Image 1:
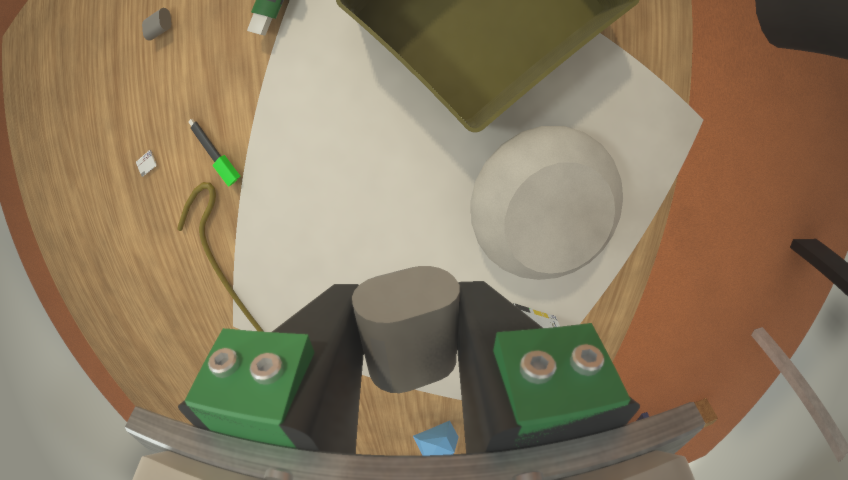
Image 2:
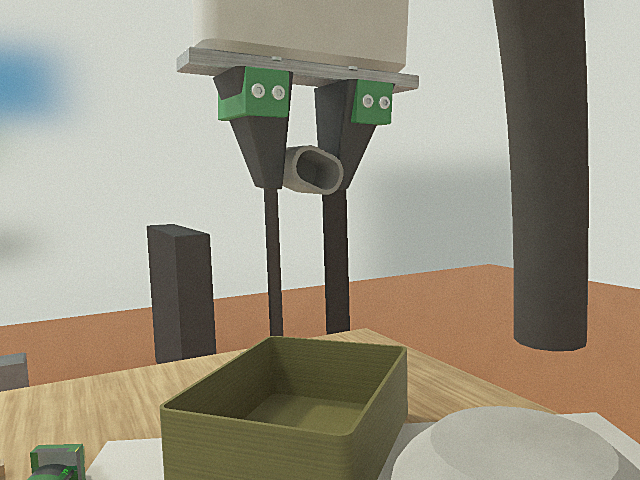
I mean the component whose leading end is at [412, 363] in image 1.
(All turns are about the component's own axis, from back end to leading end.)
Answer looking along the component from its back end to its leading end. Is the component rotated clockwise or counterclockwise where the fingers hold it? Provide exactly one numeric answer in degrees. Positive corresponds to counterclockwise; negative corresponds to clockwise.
22
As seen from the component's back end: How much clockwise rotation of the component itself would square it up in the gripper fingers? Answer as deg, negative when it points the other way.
22
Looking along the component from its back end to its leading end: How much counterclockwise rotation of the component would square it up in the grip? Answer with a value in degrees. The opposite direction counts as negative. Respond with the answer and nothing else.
-22
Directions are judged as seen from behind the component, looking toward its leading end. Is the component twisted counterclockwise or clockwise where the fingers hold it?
counterclockwise
